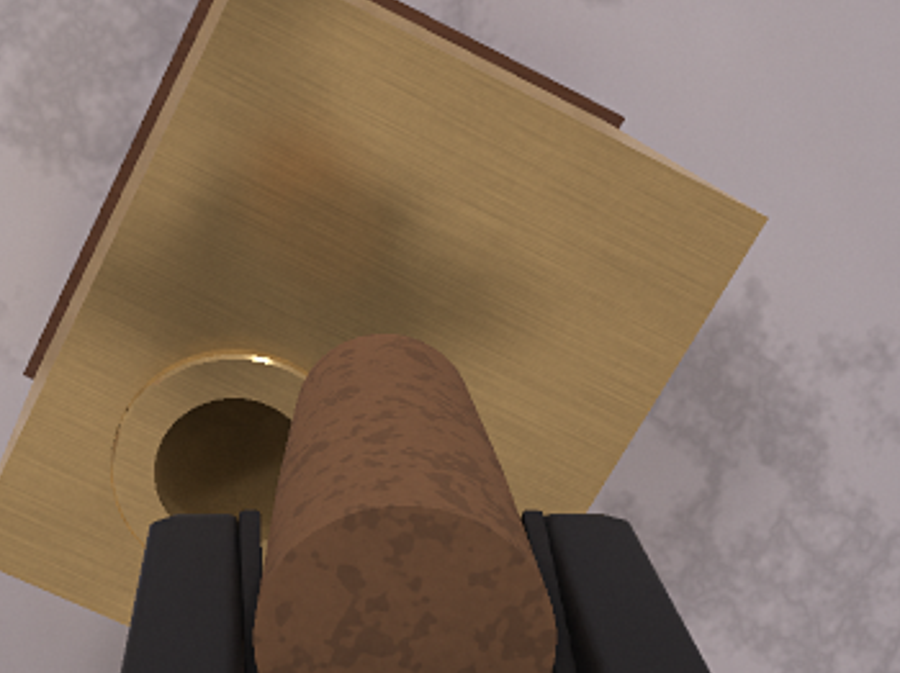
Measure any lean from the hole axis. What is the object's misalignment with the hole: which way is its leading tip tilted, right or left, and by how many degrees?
Right, 4.1 degrees
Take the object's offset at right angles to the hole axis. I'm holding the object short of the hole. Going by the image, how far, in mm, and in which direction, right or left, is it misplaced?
15.4 mm, right
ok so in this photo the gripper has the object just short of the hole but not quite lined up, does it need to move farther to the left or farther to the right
farther to the left
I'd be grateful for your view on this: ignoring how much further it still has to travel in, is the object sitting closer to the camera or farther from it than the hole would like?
closer
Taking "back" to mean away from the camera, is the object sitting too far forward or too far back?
too far forward
